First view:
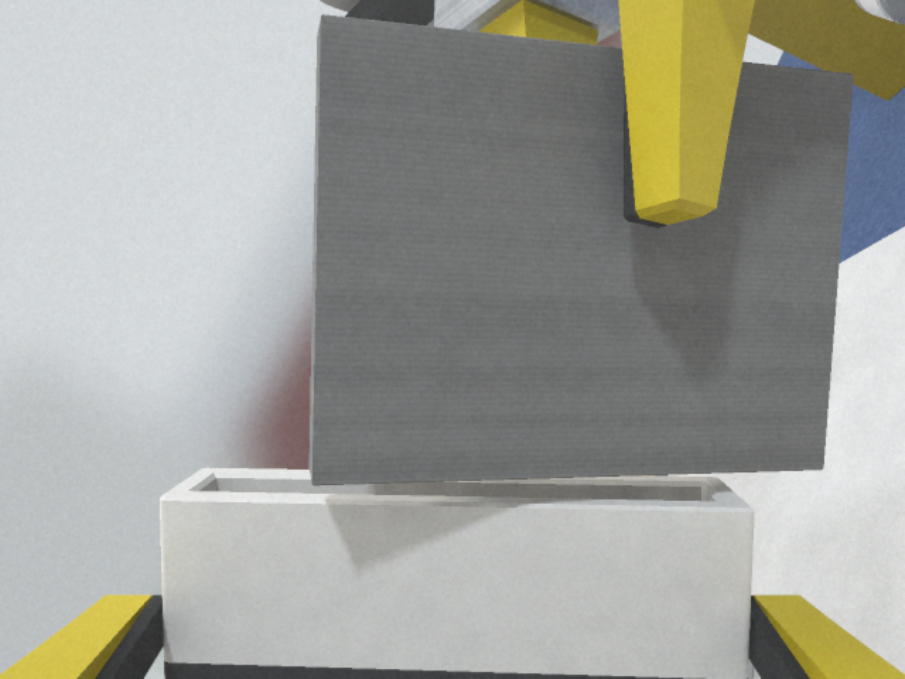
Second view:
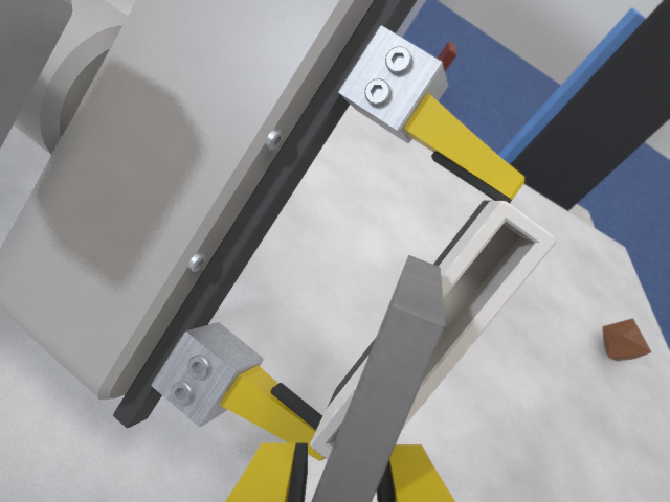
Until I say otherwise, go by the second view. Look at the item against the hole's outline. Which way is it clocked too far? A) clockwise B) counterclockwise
B
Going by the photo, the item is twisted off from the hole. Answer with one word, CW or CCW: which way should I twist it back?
CW
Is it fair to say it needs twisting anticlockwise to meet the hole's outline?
No
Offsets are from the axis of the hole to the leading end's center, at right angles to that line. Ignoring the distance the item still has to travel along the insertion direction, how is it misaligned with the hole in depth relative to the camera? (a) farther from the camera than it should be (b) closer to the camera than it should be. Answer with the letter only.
a
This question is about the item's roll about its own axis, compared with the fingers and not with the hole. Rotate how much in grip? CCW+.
+20°
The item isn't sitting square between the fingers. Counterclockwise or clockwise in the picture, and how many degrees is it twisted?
Clockwise, 20°
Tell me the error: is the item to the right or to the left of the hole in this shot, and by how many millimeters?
To the left, 9.9 millimeters
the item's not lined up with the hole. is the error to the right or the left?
to the left
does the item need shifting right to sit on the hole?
yes
